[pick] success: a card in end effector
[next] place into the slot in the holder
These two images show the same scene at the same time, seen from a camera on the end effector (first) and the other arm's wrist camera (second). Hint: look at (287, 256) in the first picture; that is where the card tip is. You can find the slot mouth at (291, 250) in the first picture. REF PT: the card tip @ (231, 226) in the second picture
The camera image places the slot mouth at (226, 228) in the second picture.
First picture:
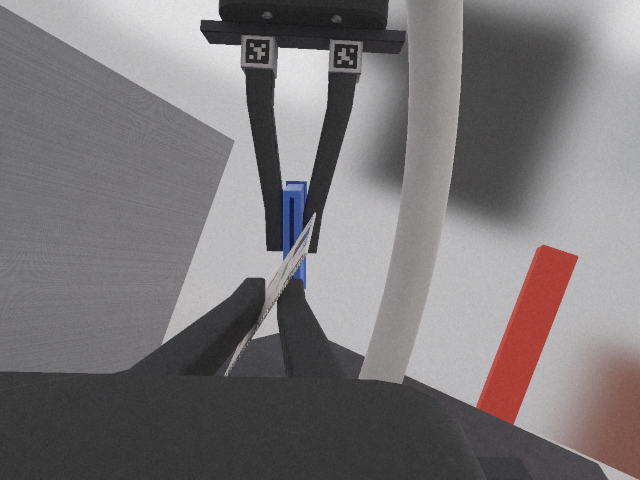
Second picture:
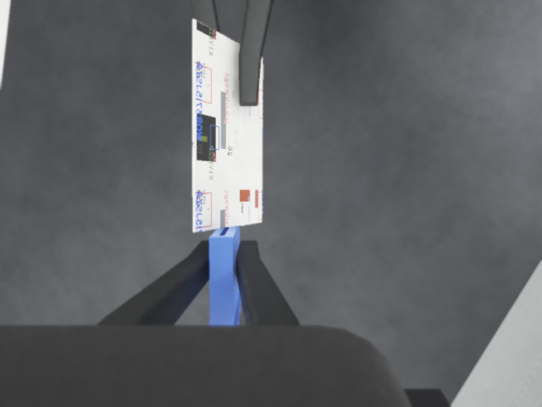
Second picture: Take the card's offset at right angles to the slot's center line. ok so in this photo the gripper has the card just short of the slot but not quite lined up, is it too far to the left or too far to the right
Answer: too far to the right
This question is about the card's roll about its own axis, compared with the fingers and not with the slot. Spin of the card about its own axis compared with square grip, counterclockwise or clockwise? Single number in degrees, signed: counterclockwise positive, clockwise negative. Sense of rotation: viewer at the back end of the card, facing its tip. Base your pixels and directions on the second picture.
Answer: -32
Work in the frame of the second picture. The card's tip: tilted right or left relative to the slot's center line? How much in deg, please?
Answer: Left, 1°
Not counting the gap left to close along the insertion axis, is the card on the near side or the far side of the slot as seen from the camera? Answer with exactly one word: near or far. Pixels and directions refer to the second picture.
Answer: far
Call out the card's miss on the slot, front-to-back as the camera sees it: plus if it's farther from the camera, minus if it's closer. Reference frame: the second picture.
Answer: +2.8 mm
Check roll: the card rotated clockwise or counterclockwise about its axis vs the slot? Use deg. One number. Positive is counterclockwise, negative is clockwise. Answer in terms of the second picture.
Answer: -32
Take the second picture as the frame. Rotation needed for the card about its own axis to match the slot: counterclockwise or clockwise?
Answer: Counterclockwise
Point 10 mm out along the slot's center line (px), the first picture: (290, 255)
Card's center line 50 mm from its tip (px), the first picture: (276, 285)
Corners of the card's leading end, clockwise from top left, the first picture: (313, 214), (314, 215), (263, 295), (261, 295)
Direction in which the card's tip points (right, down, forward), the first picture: [0.03, -0.21, 0.98]
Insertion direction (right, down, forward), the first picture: [0.01, -0.21, 0.98]
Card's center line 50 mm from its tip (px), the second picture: (231, 119)
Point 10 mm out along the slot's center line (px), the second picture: (226, 206)
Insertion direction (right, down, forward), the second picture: [0.01, 1.00, 0.05]
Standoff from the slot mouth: 0.3 mm
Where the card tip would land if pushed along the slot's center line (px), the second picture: (231, 227)
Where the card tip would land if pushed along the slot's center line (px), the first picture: (287, 255)
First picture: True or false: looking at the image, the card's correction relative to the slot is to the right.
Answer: True
